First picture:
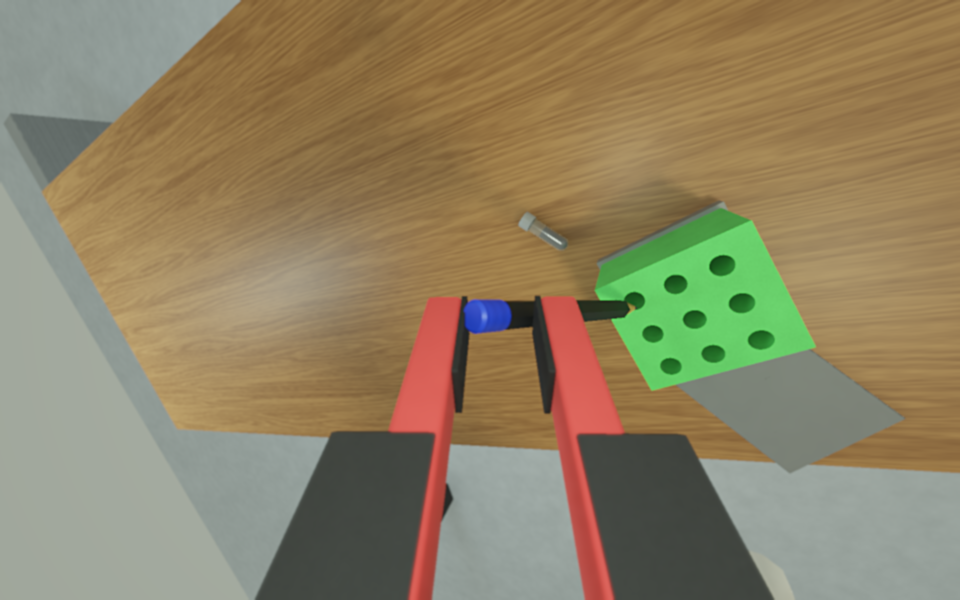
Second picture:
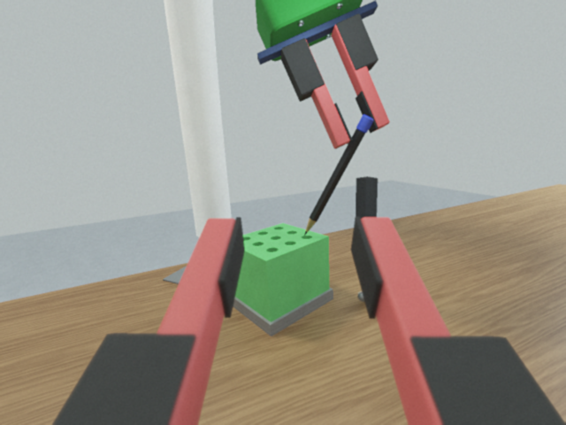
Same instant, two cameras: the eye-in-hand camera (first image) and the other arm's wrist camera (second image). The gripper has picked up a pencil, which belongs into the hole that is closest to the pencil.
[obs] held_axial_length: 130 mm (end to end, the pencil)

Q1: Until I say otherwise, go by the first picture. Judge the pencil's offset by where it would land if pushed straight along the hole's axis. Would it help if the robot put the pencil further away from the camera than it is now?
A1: No
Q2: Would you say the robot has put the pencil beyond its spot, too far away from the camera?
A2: Yes
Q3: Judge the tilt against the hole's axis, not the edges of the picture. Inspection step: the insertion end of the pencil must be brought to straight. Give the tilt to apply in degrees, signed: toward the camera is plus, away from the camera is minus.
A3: 21°
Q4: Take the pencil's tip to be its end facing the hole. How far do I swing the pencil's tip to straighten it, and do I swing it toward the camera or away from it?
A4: 21°, toward the camera
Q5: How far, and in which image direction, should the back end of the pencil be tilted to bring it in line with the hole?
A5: 21° to the right
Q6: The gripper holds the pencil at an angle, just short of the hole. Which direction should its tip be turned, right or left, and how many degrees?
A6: Left, 21 degrees
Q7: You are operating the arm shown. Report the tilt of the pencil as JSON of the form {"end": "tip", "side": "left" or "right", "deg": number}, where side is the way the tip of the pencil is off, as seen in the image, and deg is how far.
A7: {"end": "tip", "side": "right", "deg": 21}
